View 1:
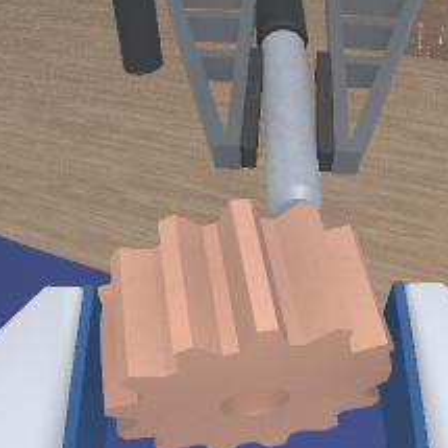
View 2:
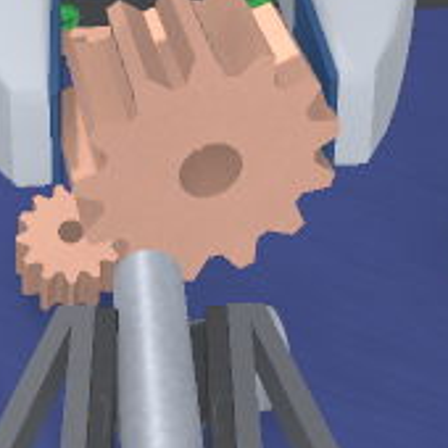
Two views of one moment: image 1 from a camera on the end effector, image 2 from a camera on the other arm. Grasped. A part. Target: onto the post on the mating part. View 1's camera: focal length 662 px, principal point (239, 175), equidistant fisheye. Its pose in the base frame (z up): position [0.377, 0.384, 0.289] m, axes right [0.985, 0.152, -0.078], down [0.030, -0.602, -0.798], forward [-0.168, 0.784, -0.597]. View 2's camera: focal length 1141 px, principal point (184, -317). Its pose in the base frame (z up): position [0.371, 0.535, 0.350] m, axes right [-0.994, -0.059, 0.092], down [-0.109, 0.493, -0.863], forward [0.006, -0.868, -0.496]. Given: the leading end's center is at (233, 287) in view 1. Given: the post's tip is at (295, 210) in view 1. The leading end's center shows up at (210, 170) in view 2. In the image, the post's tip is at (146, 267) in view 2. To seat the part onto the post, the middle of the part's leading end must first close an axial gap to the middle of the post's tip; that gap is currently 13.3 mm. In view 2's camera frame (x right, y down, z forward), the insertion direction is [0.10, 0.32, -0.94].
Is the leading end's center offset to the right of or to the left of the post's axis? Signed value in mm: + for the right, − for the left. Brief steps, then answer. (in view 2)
Leading end at (210, 170), post at (146, 267)
Gap along the axis ≈ 13.3 mm
Pushed straight on, it lands at (224, 254)
Its miss has a component of 78.9 px to the right
Scale that way ≈ 8.86 px/mm
Offset = 78.9 / 8.86 = 8.9 mm
=> 8.9
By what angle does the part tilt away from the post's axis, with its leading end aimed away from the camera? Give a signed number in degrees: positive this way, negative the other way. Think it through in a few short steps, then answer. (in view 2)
Leading end at (210, 170)
10 mm back along its center line: (189, 117)
If it were straight, that would be at (201, 116)
The difference has a component of 1.8 px nearer to the camera
At about 6.21 px/mm, that's 1.8 / 6.21 = 0.3 mm
Its rear end leans asin(0.3 / 10) = 2° that way, so its leading end points further from the camera
=> 2
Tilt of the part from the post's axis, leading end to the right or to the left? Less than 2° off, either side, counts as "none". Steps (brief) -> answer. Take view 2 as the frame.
Leading end at (210, 170)
10 mm back along its center line: (189, 117)
If it were straight, that would be at (201, 116)
The difference has a component of 11.7 px to the left
At about 7.55 px/mm, that's 11.7 / 7.55 = 1.5 mm
Its rear end leans asin(1.5 / 10) = 9° that way, so its leading end points to the right
=> Right
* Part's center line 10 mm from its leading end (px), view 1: (246, 356)
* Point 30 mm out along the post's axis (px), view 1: (309, 411)
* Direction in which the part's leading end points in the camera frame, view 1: [-0.16, -0.73, 0.66]
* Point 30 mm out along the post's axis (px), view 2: (132, 93)
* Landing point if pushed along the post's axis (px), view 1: (233, 206)
